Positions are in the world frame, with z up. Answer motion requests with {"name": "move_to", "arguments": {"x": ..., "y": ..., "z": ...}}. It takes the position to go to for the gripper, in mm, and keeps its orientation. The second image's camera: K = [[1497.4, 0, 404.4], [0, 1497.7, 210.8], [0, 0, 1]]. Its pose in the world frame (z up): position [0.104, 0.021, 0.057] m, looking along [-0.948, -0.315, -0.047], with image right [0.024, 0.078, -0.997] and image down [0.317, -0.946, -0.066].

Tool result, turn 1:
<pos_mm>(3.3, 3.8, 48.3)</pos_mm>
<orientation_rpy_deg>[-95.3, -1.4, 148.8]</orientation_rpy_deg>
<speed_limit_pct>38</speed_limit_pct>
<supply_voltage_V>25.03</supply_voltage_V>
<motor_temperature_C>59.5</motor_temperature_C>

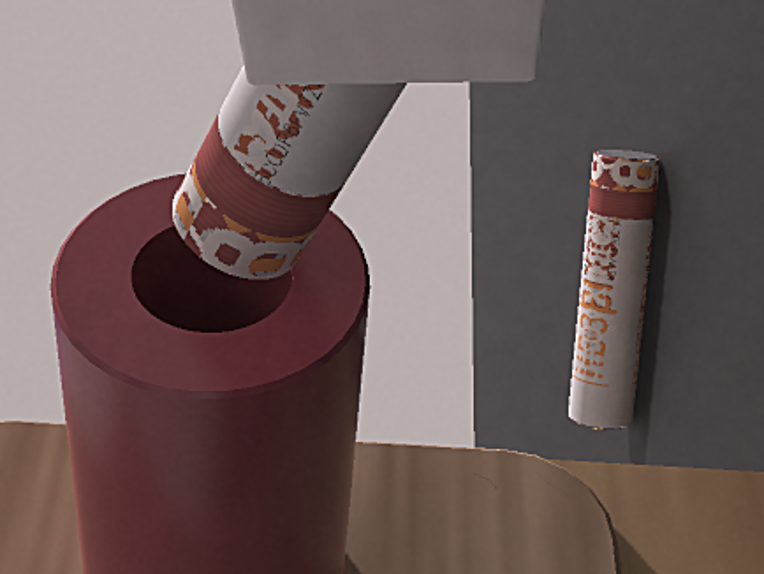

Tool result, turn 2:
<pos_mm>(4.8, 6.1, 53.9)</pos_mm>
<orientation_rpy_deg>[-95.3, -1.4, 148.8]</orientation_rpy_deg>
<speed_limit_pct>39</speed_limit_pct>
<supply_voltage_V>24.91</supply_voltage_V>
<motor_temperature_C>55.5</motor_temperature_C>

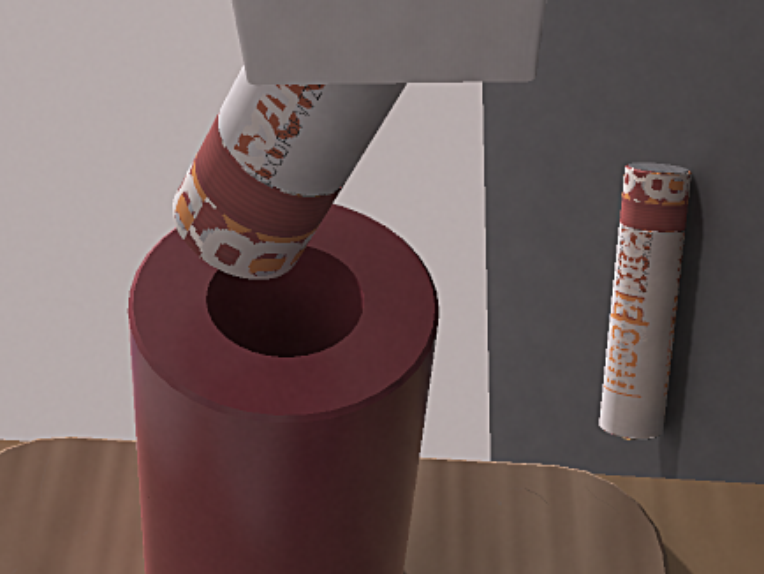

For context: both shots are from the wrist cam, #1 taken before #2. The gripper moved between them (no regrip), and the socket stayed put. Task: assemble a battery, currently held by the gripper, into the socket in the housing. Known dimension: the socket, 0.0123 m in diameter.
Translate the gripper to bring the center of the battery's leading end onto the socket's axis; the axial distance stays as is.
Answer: {"name": "move_to", "arguments": {"x": 6.1, "y": 5.5, "z": 49.8}}
